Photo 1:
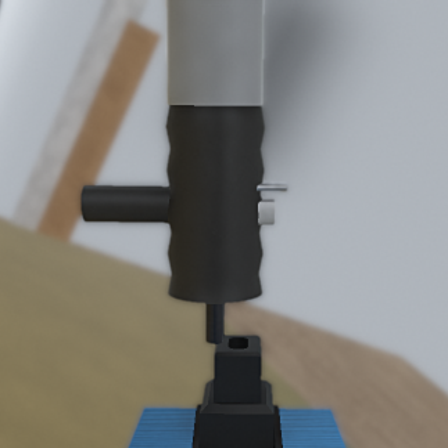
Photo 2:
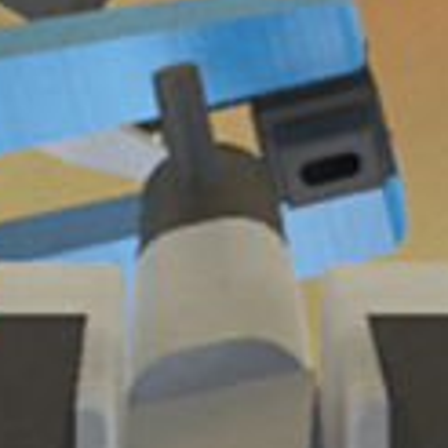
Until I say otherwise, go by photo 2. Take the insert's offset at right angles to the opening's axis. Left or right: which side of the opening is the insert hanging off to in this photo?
left

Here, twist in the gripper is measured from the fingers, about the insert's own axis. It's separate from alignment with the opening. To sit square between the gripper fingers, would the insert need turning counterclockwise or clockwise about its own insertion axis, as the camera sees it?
Clockwise

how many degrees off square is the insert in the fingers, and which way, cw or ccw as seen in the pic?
12° ccw
